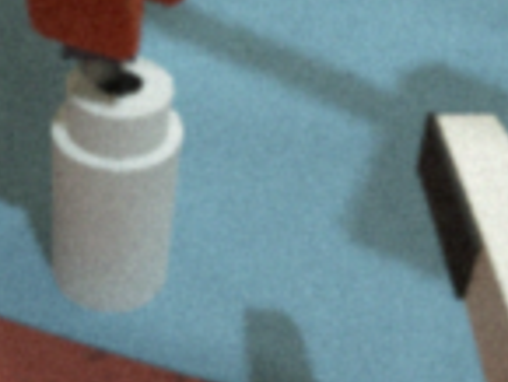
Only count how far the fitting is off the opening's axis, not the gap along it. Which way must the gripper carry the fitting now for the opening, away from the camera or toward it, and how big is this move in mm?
Toward the camera, 1.5 mm.
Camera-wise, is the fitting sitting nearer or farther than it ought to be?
farther
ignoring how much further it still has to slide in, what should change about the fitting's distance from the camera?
make it closer
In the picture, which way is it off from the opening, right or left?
left
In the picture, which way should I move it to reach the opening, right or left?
right
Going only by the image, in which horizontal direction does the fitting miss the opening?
Leftward
